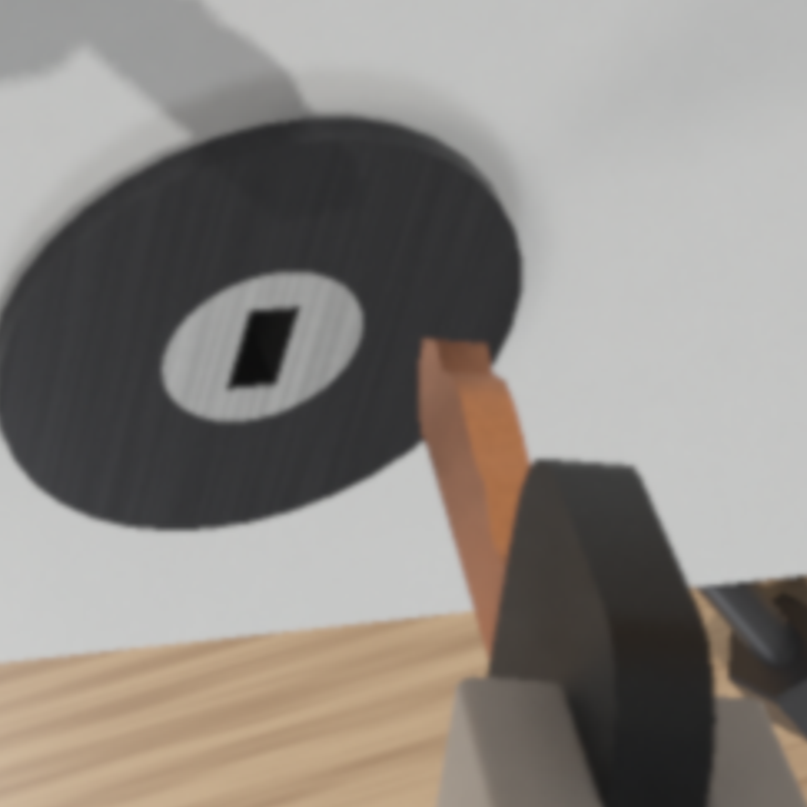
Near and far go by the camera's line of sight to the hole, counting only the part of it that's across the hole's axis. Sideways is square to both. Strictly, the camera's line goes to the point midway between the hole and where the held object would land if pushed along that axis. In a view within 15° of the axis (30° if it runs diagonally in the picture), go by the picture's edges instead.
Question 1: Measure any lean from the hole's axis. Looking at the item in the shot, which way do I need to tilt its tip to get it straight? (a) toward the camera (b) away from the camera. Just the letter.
a

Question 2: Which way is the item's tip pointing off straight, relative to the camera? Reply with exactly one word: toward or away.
away

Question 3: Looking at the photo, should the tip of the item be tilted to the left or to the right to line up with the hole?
To the left.

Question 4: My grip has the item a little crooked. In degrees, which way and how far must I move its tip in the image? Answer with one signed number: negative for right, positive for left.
4.9°

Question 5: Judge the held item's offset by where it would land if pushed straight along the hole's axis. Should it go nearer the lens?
No

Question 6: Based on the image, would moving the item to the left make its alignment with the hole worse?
No

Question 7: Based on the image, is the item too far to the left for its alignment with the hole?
No

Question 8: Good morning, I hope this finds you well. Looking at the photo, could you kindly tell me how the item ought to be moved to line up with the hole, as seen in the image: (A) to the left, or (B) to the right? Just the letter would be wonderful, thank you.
A
